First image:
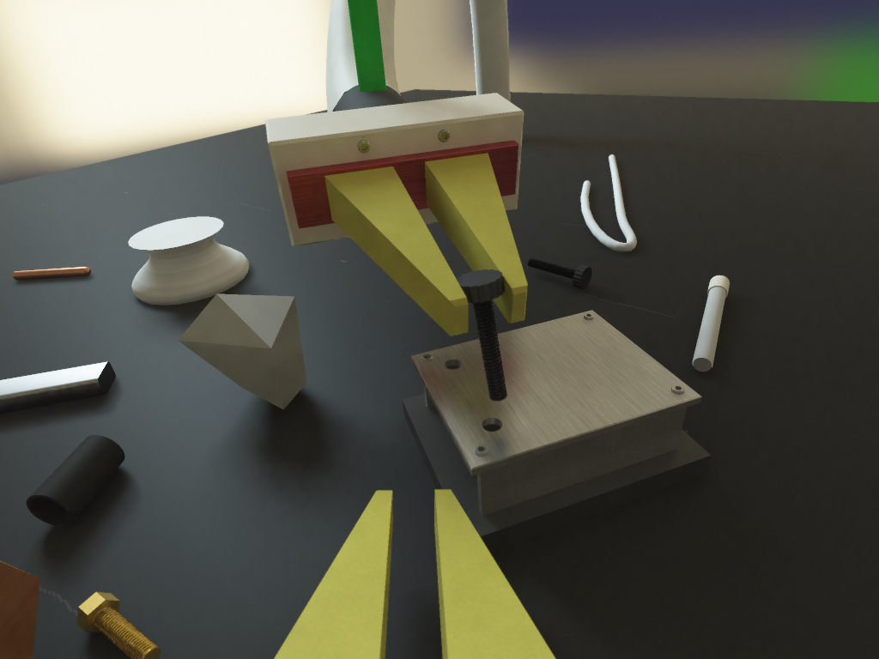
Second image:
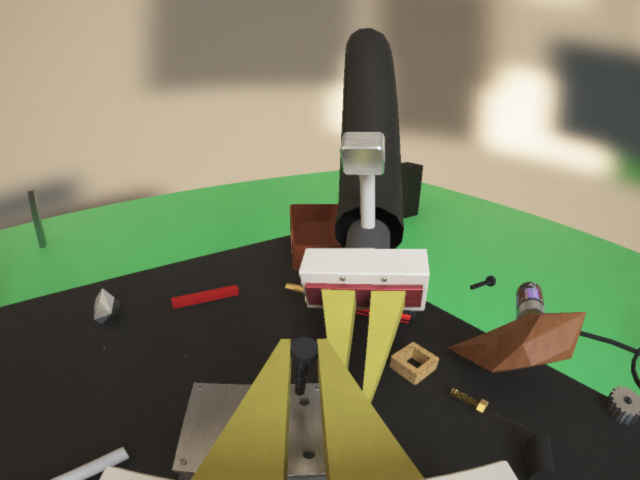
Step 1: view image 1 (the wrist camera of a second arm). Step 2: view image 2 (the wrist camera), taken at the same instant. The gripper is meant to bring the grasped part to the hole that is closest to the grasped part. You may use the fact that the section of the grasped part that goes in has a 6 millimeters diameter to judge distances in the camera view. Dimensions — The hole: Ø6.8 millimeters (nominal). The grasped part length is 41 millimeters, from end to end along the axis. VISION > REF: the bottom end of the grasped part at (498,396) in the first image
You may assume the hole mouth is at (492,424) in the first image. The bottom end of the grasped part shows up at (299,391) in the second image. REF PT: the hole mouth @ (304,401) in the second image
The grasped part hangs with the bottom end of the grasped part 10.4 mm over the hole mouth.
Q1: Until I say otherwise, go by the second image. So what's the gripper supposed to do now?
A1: Swing the grasped part's back end 4 deg to the left and 9 deg away from the viewer, pivoting on its tip. Shift the grasped part 2.9 mm to the right and 0.9 mm away from the viewer. Then guide it straight in.

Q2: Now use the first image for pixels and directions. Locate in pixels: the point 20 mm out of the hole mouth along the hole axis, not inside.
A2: (490,376)

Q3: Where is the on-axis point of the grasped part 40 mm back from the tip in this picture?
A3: (479,282)

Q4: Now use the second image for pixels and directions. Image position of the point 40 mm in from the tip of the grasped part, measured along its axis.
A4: (304,349)

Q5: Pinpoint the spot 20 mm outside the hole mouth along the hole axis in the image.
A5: (304,379)

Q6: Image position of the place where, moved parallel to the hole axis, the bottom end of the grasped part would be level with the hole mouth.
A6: (299,402)

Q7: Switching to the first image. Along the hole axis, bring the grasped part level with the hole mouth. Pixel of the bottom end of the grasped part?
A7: (498,420)
